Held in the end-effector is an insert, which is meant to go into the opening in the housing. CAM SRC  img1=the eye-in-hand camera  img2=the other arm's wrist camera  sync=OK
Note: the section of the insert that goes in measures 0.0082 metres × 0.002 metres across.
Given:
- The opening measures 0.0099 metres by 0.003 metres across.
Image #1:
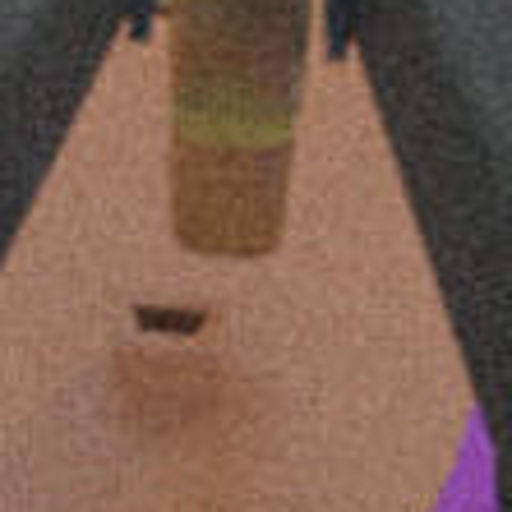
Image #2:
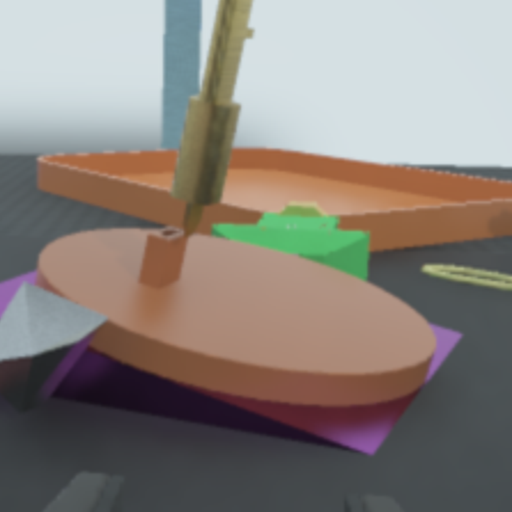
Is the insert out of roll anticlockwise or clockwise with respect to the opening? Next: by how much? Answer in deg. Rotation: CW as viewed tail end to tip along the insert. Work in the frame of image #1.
0°

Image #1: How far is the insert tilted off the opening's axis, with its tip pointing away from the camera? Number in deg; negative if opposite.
0

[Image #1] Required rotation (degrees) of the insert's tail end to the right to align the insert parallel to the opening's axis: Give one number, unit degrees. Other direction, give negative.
0

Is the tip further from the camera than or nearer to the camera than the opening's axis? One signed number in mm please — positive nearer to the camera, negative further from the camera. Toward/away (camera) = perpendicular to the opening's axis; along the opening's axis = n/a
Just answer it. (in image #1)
-7.5

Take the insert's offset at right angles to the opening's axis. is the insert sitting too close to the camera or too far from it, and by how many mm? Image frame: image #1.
too far from the camera, 7.5 mm
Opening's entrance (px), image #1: (168, 320)
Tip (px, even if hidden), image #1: (224, 253)
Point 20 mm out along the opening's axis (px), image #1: (170, 237)
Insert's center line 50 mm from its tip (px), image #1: (239, 13)
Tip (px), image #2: (187, 236)
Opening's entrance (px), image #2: (169, 232)
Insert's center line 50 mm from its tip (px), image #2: (228, 37)
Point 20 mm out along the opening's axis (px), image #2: (184, 158)
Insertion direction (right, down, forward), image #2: [-0.19, 0.93, 0.31]
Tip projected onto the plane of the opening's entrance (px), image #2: (186, 244)
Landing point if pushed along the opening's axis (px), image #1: (223, 261)
